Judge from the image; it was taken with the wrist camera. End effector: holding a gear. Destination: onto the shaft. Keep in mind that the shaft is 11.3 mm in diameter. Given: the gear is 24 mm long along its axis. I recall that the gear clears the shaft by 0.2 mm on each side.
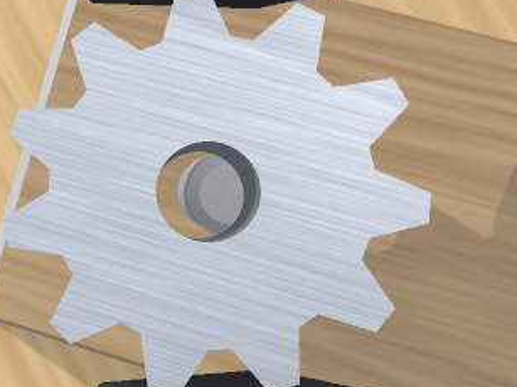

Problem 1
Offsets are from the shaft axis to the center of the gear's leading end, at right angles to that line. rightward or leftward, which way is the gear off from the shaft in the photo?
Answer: leftward
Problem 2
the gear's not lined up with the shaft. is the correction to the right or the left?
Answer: to the right
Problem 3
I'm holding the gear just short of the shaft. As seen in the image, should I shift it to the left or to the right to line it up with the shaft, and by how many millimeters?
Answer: To the right, 4.5 mm
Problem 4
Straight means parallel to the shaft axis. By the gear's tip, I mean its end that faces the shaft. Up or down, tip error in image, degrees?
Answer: Down 2°
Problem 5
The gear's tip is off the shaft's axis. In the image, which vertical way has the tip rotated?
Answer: Down
